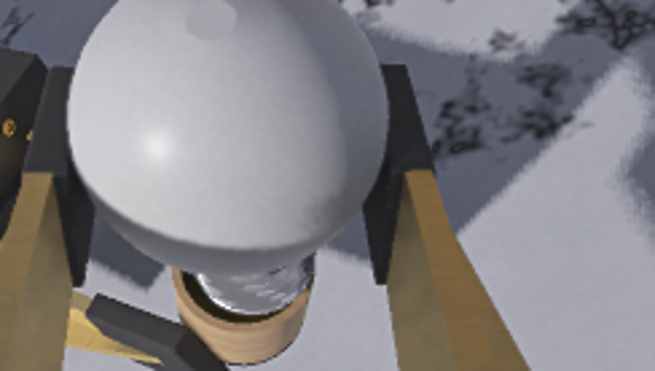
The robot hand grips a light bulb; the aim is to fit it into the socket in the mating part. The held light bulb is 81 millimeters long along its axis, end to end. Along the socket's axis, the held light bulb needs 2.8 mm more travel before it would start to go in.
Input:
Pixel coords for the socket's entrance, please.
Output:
[243, 264]
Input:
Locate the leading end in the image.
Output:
[254, 260]
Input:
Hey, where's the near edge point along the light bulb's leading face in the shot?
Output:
[252, 312]
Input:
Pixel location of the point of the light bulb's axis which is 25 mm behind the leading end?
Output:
[244, 207]
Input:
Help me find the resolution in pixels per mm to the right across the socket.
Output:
4.7
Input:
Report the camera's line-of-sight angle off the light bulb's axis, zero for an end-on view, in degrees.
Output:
24°
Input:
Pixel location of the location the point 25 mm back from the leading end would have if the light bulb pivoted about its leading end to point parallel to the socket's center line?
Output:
[257, 213]
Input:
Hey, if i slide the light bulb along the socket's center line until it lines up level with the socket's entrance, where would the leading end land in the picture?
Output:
[254, 264]
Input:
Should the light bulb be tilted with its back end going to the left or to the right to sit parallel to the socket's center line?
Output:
right
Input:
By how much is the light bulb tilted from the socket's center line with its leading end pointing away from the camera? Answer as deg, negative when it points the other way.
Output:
-2
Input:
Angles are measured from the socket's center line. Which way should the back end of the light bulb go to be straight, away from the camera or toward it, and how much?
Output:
Toward the camera, 2 degrees.
